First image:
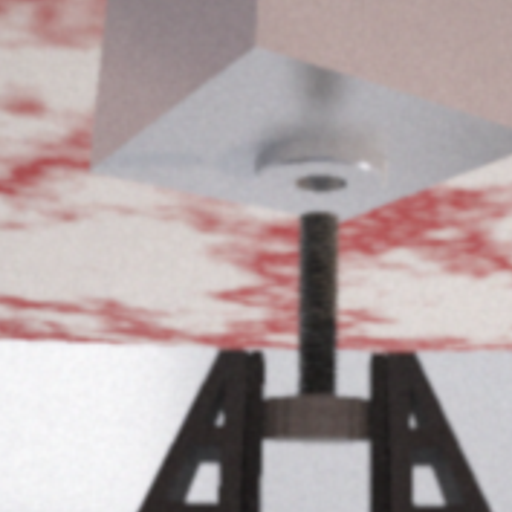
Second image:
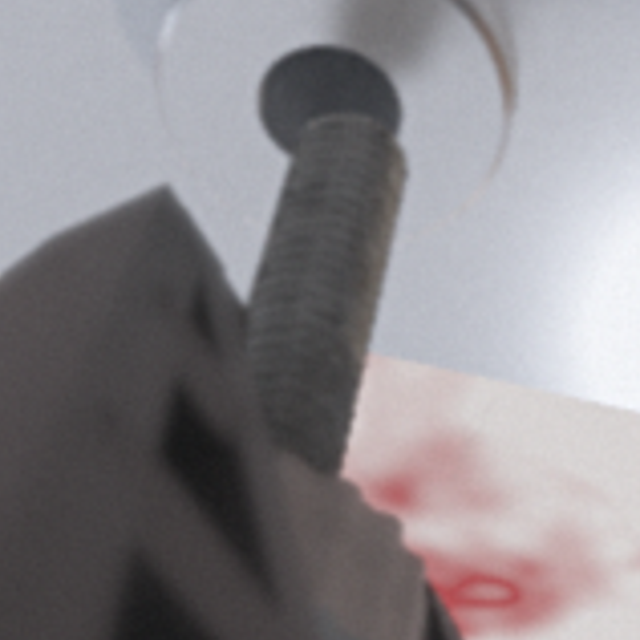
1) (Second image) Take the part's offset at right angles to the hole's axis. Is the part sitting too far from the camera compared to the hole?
No
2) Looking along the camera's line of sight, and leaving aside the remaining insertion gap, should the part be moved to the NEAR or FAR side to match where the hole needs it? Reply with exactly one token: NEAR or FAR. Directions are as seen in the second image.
FAR
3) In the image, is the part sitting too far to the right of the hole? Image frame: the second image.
Yes
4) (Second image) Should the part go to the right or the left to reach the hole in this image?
The left
